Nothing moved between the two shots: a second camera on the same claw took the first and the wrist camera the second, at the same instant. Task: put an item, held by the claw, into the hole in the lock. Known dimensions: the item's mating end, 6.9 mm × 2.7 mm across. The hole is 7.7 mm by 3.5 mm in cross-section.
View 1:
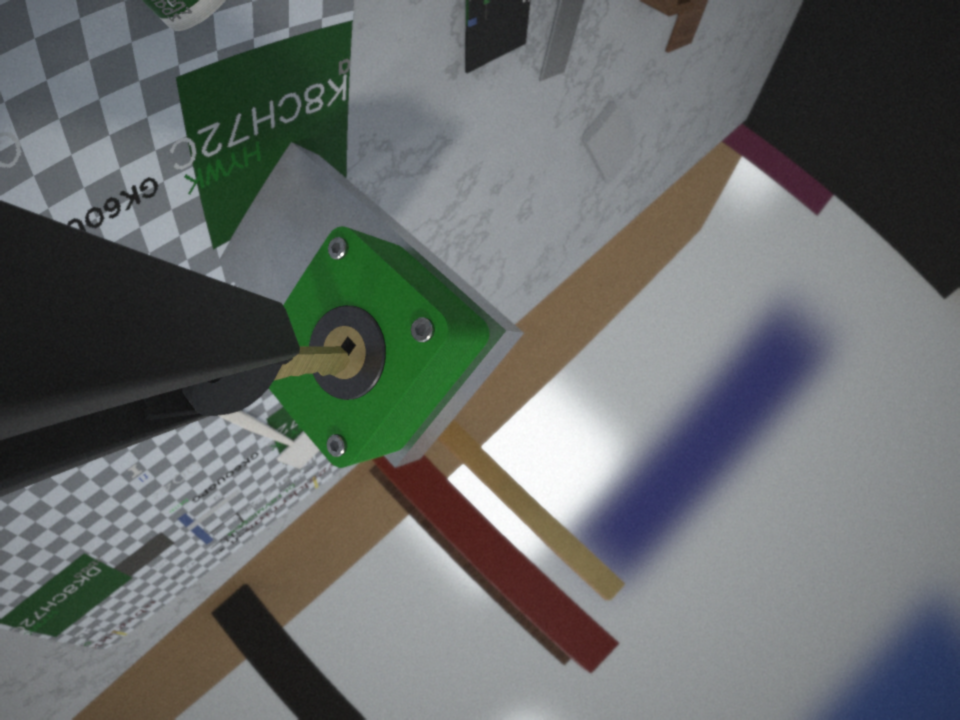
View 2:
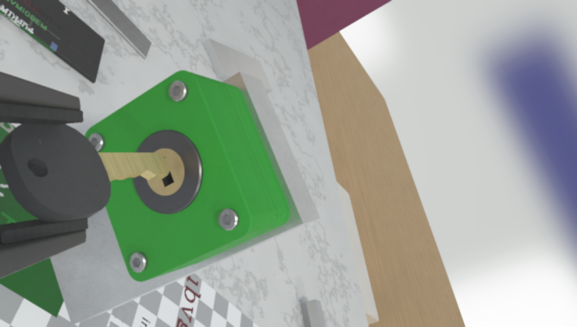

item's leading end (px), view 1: (344, 361)
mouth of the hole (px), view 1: (343, 352)
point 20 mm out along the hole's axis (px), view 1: (289, 352)
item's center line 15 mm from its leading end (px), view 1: (302, 363)
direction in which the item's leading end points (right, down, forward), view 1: [0.38, -0.02, 0.92]
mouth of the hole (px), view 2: (164, 171)
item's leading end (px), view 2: (166, 166)
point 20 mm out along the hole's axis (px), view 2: (111, 173)
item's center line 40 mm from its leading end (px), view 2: (33, 172)
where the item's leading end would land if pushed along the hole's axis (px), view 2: (173, 166)
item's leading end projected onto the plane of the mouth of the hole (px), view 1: (352, 361)
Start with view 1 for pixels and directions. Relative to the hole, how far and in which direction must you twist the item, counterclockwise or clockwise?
Twist it 3.7° clockwise.
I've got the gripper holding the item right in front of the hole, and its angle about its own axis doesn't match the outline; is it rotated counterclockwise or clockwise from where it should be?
It's rotated 3.7° counterclockwise from where it should be.
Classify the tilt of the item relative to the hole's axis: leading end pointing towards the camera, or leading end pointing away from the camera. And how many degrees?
towards, 0.9 degrees
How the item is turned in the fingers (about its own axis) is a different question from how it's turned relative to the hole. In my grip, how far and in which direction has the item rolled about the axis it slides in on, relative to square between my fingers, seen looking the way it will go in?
26.3° counterclockwise
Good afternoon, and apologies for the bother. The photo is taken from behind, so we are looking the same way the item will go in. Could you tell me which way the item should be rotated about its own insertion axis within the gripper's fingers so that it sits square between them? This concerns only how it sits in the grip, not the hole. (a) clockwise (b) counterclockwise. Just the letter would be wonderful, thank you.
a
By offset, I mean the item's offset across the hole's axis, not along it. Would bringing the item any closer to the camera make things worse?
Yes
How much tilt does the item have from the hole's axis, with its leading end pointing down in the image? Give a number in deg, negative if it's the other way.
-1.1
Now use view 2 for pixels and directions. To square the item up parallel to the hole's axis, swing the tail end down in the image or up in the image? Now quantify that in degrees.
up, 1.3 degrees
